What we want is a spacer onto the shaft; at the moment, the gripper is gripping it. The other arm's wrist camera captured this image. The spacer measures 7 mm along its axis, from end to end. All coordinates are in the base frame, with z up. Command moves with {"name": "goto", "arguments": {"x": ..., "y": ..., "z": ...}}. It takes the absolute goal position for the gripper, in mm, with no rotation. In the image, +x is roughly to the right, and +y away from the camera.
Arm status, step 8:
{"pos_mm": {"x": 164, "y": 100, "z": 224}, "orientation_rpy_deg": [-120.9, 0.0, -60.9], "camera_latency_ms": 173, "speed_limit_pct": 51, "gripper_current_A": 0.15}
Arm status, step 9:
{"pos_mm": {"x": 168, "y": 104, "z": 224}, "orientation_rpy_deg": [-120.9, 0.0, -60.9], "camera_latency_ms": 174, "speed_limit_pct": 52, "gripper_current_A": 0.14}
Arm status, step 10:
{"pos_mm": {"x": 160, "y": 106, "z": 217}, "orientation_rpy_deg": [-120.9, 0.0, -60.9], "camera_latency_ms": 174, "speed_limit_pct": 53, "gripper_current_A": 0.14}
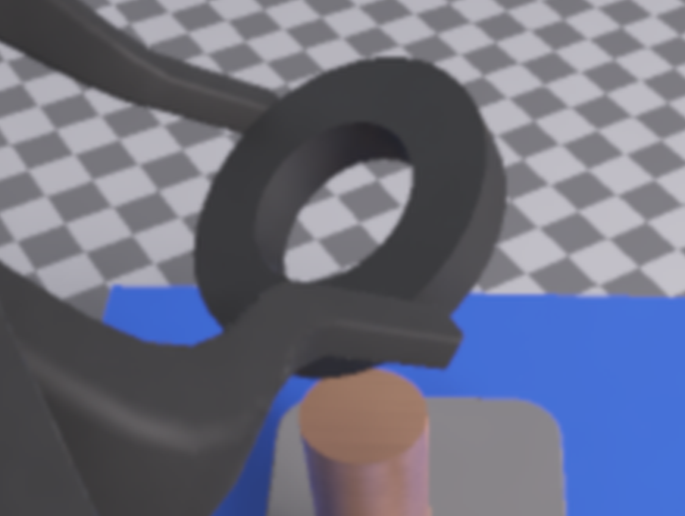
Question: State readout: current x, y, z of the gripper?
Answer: {"x": 160, "y": 106, "z": 217}
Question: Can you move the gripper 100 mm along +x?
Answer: {"name": "goto", "arguments": {"x": 260, "y": 106, "z": 217}}
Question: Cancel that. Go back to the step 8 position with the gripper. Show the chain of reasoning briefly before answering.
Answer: Now at {"x": 160, "y": 106, "z": 217}
Move by {"x": 4, "y": -6, "z": 7}
x: 160 + 4 = 164
y: 106 - 6 = 100
z: 217 + 7 = 224
Answer: {"name": "goto", "arguments": {"x": 164, "y": 100, "z": 224}}
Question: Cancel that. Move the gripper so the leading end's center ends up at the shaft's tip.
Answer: {"name": "goto", "arguments": {"x": 159, "y": 101, "z": 190}}
